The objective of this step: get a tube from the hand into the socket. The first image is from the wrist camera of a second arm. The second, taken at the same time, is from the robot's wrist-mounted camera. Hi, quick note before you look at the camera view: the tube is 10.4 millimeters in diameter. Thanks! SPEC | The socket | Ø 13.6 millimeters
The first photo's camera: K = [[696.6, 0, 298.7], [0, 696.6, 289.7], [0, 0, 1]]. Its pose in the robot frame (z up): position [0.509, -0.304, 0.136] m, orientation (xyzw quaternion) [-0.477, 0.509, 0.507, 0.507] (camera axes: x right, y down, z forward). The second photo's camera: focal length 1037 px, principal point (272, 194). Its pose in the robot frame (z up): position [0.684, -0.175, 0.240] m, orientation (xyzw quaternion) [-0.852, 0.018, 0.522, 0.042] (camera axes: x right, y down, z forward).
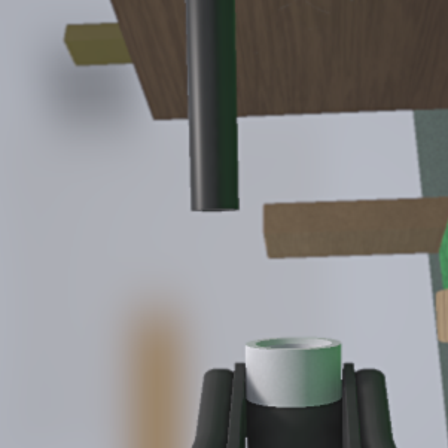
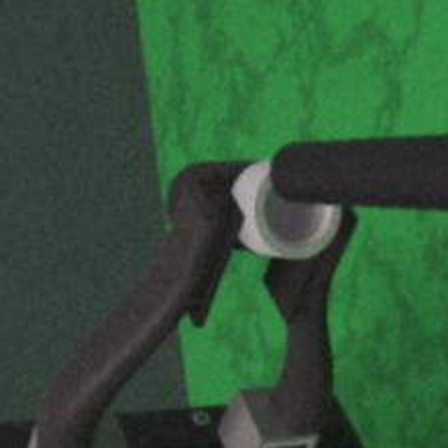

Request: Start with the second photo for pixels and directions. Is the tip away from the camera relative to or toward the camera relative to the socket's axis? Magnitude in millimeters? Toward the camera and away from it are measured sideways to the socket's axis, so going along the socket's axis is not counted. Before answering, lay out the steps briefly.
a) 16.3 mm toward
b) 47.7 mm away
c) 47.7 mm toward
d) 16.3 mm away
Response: The second photo: tip at (296, 172), socket at (298, 208)
The first photo: tip at (215, 210), socket at (293, 343)
Let g be the gap along the axis, d the offset away from the second photo's camera, and s the offset downward in the second photo
s ≈ -6.6 mm
In the second photo it looks -0.7 mm out along the axis: 0.49 g + 0.87 d + 0.03 s = -0.7
In the first photo it looks 28.6 mm out along the axis: 0.99 g - 0.14 s = 28.6
Solving: g = 28.0 mm, d = -16.3 mm
=> a

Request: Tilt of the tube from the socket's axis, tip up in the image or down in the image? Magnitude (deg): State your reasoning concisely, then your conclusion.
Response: Tip at (296, 172)
30 mm back along its center line: (399, 172)
If it were straight, that would be at (399, 172)
The difference has a component of 0.0 px up in the image
At about 7.03 px/mm, that's 0.0 / 7.03 = 0.0 mm
Its rear end leans asin(0.0 / 30) = 0° that way
=> 0°

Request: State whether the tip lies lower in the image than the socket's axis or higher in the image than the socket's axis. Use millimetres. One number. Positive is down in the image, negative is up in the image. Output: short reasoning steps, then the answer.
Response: Tip at (296, 172), socket at (298, 208)
Gap along the axis ≈ 27.9 mm
Pushed straight in, it lands at (225, 172)
Its miss has a component of 33.6 px up in the image
Scale that way ≈ 5.12 px/mm
Offset = 33.6 / 5.12 = 6.6 mm
=> -6.6
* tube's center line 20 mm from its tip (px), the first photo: (213, 115)
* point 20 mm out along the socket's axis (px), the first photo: (291, 246)
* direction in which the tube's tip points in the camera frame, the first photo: [0.02, 1.00, 0.06]
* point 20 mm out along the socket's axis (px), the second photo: (352, 212)
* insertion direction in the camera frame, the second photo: [-0.47, -0.02, 0.88]
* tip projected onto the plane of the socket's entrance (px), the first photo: (218, 340)
